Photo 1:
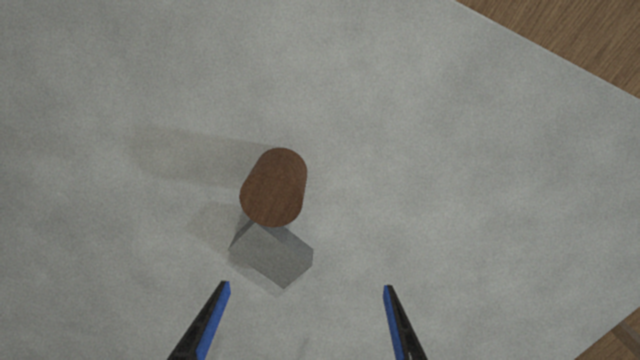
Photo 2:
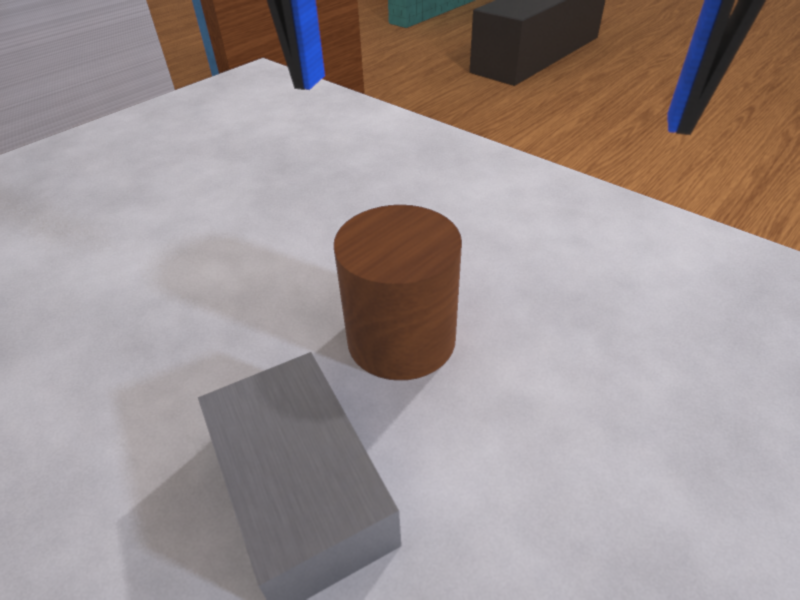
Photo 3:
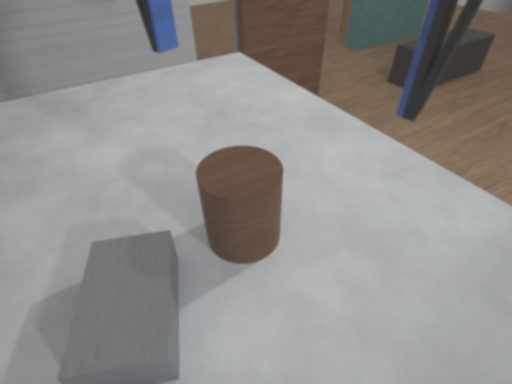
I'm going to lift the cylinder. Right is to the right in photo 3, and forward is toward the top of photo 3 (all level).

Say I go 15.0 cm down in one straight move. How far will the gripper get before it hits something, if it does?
About 6.1 cm
